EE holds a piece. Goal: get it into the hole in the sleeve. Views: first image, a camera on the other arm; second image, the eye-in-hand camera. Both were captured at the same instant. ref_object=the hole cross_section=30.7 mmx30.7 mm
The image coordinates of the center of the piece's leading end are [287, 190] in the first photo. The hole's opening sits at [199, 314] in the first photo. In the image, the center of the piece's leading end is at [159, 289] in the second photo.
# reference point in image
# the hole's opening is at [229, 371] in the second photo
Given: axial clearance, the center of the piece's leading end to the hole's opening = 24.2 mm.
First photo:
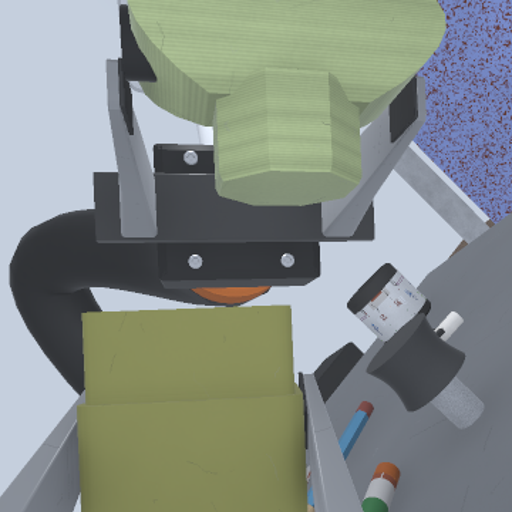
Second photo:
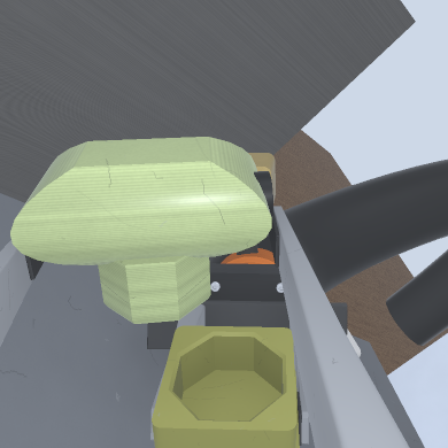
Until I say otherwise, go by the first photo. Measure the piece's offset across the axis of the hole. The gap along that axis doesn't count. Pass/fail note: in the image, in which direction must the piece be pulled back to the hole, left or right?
Left
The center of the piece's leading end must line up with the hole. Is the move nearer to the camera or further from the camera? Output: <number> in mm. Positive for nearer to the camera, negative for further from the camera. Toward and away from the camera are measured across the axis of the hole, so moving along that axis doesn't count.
-6.5
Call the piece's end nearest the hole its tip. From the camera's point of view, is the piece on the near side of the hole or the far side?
The near side.
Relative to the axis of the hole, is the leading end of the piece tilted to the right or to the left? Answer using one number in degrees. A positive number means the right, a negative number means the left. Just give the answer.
0
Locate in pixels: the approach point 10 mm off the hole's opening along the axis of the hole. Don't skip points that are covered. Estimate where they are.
[197, 266]
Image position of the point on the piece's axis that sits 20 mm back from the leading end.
[283, 92]
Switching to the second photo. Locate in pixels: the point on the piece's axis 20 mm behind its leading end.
[153, 227]
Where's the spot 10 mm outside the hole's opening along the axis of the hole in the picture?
[228, 345]
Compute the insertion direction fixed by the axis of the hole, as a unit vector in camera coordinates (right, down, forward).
[-0.01, 0.91, 0.41]
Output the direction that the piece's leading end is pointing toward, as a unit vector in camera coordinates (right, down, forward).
[-0.01, 0.91, 0.41]
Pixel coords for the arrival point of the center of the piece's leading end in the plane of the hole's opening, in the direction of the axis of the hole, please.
[166, 355]
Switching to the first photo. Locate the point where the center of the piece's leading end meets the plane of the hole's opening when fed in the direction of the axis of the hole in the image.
[293, 308]
